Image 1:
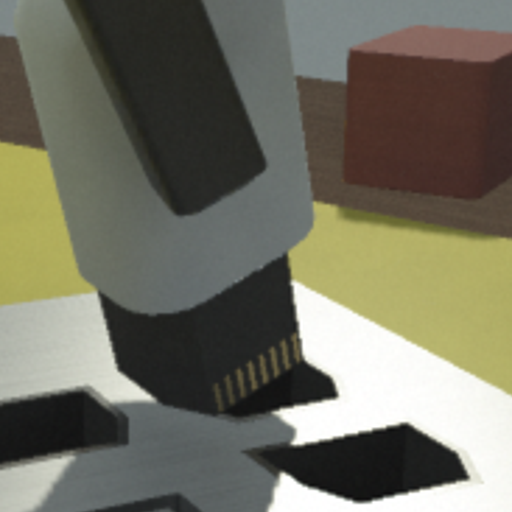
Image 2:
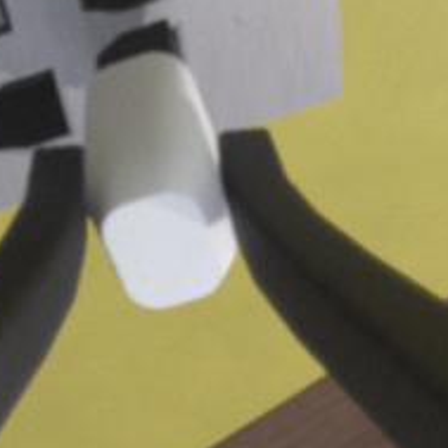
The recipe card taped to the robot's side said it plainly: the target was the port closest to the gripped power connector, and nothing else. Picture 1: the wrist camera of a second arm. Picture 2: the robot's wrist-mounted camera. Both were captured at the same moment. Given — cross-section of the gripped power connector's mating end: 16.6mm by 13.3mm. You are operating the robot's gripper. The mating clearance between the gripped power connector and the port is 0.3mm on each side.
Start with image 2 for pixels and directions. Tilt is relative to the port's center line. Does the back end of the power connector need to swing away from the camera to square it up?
Yes
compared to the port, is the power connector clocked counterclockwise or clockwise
counterclockwise
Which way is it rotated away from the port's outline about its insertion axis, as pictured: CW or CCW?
CCW
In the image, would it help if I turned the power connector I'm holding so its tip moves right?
No
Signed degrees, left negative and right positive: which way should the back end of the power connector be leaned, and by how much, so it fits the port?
+9°
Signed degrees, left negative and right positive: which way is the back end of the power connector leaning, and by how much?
-9°
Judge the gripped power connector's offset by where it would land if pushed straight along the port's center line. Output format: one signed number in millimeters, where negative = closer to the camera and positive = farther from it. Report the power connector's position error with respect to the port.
-4.5
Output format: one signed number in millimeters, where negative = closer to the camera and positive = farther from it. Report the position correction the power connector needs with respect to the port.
4.5
